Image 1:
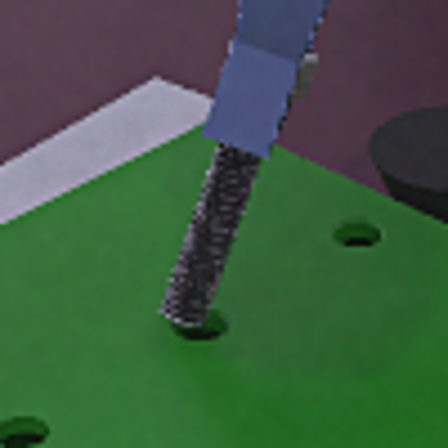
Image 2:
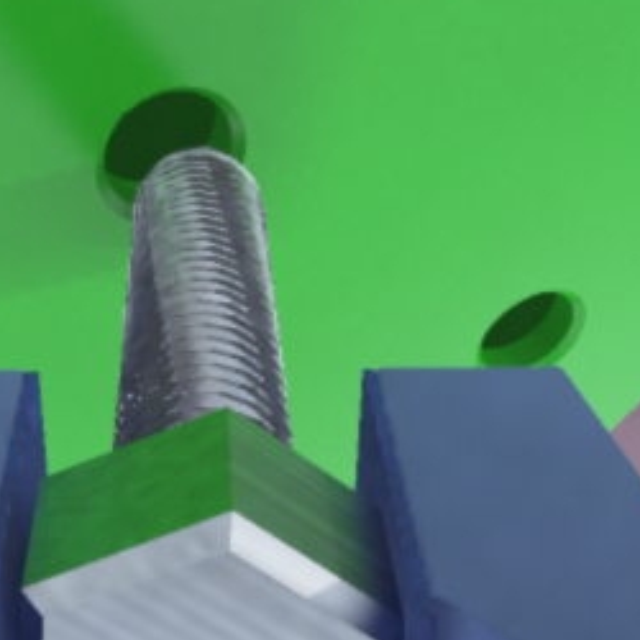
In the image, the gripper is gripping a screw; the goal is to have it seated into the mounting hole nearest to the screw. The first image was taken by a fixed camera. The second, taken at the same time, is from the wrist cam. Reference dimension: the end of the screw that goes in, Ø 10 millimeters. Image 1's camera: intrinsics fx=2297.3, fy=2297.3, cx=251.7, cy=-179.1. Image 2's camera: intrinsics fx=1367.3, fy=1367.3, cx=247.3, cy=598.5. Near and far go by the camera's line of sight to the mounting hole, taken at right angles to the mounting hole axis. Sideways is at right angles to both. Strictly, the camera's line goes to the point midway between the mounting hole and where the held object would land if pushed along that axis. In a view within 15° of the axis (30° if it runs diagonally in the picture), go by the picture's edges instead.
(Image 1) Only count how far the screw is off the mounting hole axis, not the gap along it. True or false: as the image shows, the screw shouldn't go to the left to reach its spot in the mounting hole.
True

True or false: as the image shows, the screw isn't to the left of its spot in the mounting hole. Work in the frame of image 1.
False

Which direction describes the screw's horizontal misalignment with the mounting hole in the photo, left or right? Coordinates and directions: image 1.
Left

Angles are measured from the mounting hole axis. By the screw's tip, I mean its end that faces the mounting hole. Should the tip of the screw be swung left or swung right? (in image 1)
It should be swung right.

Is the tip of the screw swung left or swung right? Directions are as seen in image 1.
It's swung left.

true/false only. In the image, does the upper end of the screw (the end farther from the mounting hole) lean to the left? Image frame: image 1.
false

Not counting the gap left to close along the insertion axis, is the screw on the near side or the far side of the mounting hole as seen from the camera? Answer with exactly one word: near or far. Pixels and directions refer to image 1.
near

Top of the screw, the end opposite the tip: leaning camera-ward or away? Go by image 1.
Away

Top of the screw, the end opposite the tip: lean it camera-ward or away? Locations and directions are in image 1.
Camera-ward
